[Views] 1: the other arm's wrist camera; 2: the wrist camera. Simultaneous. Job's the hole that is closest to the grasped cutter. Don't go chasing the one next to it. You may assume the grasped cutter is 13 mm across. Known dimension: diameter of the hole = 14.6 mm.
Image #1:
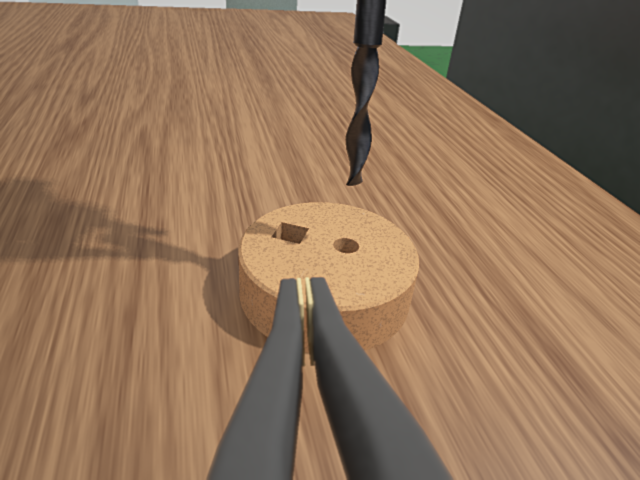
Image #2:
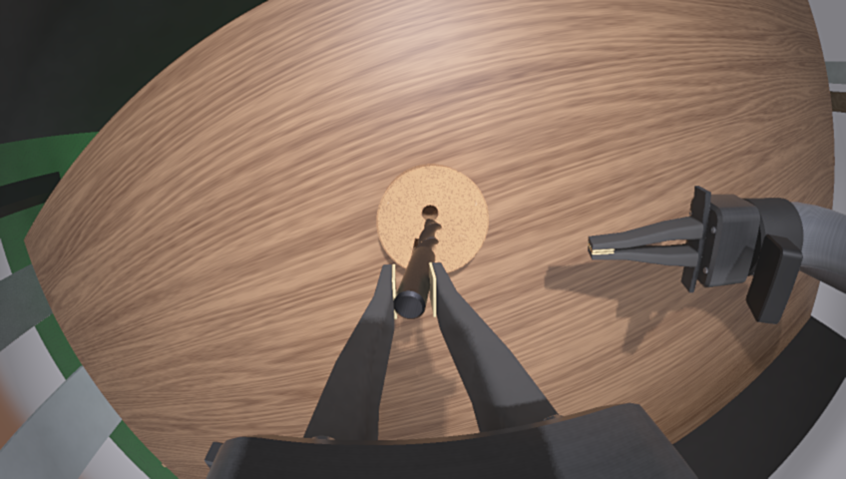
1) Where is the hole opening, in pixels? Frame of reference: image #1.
x=346, y=245
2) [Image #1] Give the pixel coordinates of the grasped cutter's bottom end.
x=354, y=182
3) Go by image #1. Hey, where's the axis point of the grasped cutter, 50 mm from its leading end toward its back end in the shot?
x=364, y=80
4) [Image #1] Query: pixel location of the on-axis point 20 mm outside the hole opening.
x=350, y=214
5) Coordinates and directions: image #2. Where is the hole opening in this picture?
x=430, y=213
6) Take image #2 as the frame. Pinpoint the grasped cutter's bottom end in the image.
x=433, y=224
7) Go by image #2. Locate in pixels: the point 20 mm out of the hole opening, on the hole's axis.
x=431, y=218
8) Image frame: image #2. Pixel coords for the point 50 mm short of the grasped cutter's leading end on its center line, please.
x=426, y=247
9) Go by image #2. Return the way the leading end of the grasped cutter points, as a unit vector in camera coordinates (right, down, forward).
[0.11, -0.32, 0.94]
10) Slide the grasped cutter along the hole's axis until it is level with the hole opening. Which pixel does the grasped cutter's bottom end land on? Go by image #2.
x=430, y=212
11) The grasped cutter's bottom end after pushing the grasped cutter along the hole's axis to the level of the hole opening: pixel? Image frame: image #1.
x=346, y=245
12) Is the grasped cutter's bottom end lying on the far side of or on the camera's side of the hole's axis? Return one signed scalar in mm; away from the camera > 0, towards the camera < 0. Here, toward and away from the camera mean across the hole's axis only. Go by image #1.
0.0
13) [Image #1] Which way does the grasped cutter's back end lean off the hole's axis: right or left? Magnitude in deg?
left, 2 degrees
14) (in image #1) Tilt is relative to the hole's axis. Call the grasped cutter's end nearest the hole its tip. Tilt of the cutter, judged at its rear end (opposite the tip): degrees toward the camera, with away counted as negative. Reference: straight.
-9°
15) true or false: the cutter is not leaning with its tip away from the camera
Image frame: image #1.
true
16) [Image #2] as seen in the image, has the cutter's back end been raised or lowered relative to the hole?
it's been lowered.
